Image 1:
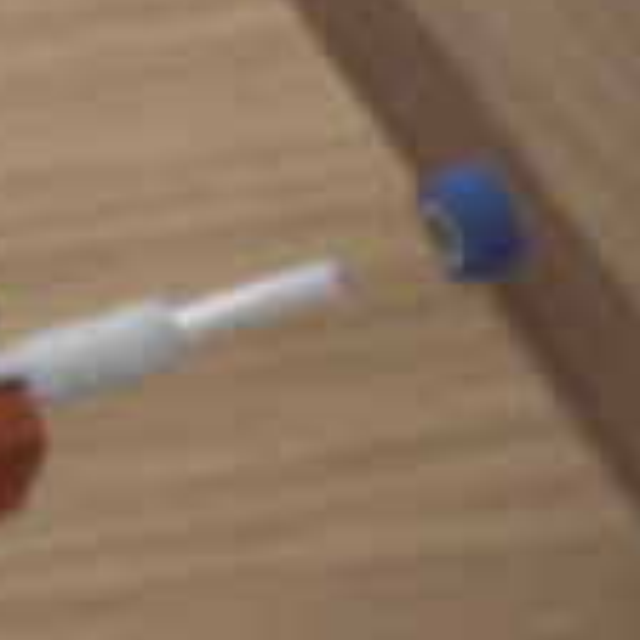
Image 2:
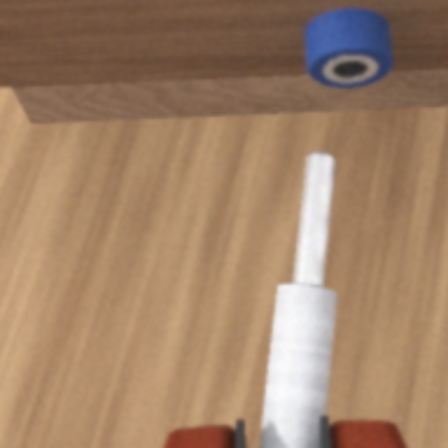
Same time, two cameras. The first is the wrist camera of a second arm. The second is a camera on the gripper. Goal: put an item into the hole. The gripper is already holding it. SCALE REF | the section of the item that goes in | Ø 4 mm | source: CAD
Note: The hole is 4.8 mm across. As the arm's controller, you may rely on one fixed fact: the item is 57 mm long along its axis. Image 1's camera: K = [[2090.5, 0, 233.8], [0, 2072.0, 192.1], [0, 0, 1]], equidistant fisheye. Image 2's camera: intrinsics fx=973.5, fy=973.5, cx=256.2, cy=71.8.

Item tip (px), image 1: [340, 277]
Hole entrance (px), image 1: [442, 234]
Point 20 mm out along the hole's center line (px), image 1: [260, 303]
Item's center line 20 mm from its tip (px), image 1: [153, 338]
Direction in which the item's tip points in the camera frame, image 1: [0.95, -0.31, 0.03]
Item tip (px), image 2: [321, 154]
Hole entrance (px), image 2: [350, 69]
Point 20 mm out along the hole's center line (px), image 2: [363, 211]
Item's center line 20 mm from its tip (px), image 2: [305, 306]
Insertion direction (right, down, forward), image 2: [-0.03, -0.87, 0.49]
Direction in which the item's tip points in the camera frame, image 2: [0.12, -0.93, 0.35]
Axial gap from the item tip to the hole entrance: 9 mm
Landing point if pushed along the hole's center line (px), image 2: [317, 93]
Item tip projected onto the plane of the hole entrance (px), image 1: [420, 246]

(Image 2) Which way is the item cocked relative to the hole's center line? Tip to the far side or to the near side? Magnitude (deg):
8 deg to the near side

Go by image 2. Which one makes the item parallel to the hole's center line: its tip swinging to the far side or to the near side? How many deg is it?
8 deg to the far side

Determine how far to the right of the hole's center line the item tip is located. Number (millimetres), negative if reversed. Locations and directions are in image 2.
-5

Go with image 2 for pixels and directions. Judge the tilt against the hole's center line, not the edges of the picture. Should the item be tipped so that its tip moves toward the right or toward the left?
Its tip should move toward the left.

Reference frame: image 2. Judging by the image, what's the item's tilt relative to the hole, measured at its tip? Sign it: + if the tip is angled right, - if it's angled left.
10°

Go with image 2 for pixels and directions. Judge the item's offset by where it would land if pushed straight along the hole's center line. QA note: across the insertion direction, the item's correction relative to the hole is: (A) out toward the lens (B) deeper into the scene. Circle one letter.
A

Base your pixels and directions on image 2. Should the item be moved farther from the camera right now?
No
